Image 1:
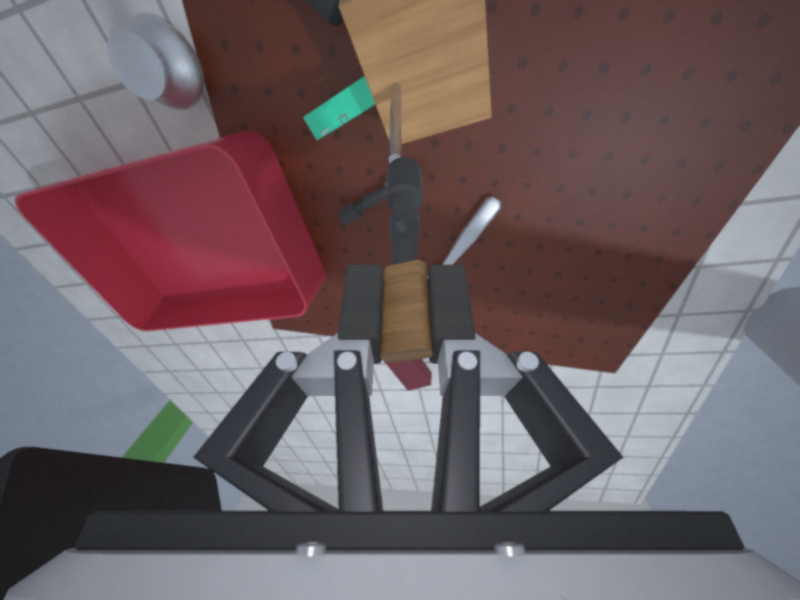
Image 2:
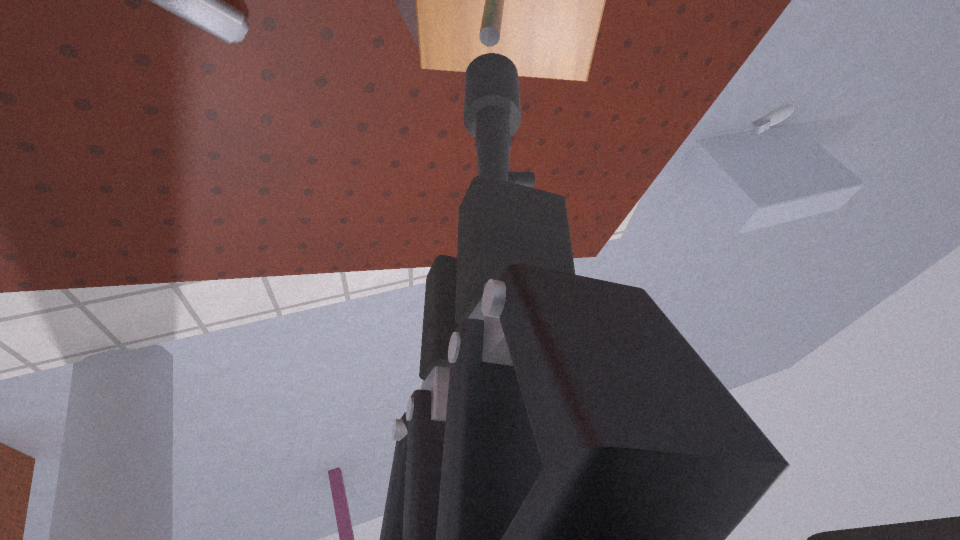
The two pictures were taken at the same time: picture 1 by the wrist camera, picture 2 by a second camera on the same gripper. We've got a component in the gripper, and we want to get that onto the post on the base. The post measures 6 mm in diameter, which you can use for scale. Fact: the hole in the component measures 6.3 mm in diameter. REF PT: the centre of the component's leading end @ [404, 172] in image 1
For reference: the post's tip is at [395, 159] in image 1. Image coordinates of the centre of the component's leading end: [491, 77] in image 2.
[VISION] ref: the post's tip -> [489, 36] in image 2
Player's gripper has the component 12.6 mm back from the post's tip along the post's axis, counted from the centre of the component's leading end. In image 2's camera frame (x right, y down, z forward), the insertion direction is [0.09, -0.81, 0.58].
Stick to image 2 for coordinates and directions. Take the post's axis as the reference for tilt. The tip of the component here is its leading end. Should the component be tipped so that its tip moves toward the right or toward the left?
Its tip should move toward the right.
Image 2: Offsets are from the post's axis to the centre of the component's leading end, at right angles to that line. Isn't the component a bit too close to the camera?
No
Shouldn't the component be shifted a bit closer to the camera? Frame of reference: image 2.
Yes
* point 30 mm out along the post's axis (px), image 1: [394, 207]
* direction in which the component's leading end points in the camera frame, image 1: [0.00, -0.83, 0.56]
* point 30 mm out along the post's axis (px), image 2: [480, 99]
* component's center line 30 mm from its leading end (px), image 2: [493, 150]
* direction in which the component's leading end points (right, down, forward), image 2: [0.00, -0.83, 0.56]
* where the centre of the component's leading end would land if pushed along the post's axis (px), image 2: [494, 52]
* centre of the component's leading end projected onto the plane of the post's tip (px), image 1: [403, 153]
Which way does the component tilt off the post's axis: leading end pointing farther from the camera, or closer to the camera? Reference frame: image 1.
farther
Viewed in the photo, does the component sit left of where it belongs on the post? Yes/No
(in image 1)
No
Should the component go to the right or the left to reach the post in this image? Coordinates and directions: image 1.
The left
